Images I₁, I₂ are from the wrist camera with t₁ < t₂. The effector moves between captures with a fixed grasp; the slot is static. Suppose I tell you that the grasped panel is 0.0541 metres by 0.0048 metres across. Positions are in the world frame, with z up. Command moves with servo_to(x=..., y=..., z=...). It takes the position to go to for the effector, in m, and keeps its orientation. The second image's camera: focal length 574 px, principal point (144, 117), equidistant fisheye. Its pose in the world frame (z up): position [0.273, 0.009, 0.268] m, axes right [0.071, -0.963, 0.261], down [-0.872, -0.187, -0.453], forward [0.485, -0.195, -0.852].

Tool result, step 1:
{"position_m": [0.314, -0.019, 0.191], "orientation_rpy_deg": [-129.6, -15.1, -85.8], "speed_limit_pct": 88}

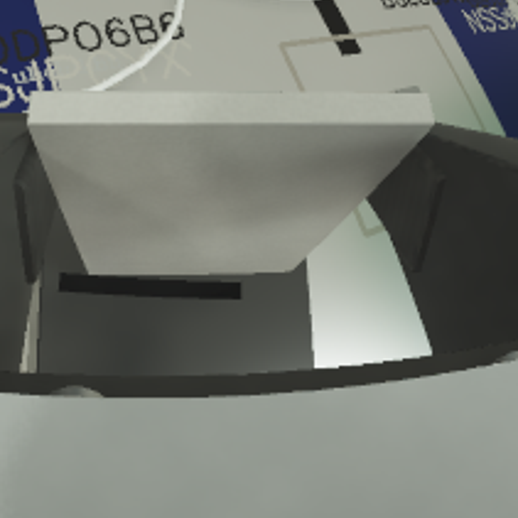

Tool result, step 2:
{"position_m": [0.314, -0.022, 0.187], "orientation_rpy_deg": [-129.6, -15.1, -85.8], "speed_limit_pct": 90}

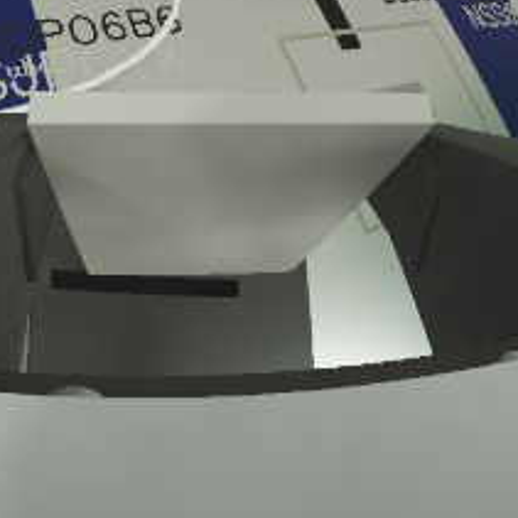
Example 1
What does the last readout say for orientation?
[-129.6, -15.1, -85.8]

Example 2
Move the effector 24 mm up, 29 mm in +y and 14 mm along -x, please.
servo_to(x=0.300, y=0.007, z=0.211)

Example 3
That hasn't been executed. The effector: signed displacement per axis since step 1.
[0.000, -0.003, -0.004]
